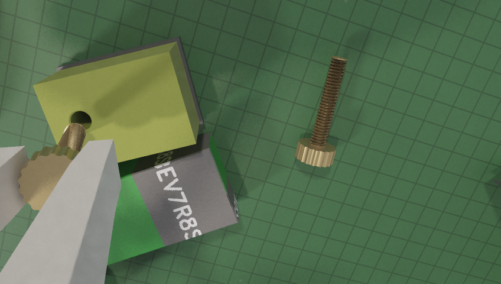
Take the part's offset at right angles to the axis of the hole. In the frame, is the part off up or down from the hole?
down
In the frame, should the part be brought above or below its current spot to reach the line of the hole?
Above
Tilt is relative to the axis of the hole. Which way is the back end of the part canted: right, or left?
It's canted right.
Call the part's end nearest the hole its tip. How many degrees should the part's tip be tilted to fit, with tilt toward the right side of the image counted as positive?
10°
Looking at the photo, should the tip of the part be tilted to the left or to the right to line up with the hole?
To the right.
